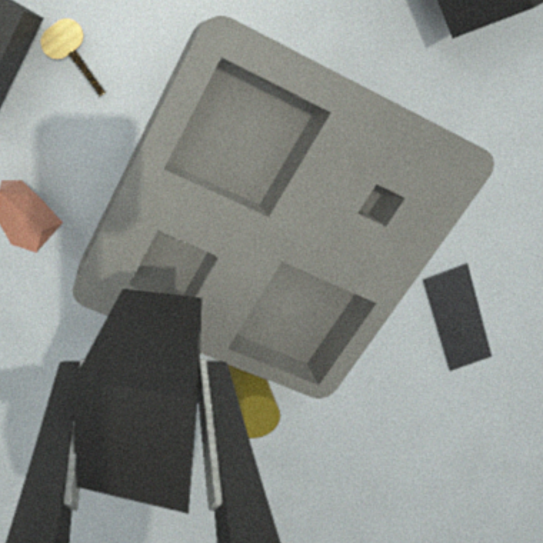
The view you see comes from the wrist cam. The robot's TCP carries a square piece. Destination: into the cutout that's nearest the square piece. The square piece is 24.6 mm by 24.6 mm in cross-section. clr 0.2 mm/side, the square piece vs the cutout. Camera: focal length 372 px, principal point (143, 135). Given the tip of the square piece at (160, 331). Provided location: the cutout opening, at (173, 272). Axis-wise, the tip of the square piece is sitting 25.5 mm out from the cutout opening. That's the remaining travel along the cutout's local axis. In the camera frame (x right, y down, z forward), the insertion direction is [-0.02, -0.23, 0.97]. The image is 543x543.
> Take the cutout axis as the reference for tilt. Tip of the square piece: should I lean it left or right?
Left.
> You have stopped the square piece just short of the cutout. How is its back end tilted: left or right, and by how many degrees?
Left, 11°
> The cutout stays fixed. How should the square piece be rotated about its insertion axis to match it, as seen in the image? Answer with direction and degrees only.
clockwise 25 degrees
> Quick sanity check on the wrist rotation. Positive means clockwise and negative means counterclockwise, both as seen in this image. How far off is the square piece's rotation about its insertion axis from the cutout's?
-25°
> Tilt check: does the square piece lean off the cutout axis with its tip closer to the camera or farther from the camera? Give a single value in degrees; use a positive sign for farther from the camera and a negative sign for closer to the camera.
10
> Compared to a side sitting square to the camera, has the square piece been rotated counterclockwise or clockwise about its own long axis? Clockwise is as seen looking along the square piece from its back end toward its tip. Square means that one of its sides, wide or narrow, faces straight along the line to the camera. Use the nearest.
Counterclockwise
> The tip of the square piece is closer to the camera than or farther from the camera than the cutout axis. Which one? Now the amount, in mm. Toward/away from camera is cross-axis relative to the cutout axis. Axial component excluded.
2.8 mm farther
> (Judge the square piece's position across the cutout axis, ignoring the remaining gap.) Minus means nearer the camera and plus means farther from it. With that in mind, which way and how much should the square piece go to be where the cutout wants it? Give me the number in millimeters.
-2.8 mm
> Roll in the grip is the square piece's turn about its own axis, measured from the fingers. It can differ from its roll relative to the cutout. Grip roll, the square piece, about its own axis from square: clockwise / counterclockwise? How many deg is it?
1° clockwise
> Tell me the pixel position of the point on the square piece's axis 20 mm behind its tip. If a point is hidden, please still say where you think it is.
(148, 377)
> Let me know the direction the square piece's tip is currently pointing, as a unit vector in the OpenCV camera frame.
[0.20, -0.07, 0.98]
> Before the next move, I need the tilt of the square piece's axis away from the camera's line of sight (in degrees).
33
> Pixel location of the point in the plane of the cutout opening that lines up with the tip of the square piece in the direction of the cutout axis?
(156, 281)
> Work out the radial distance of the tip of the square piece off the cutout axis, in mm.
7.3
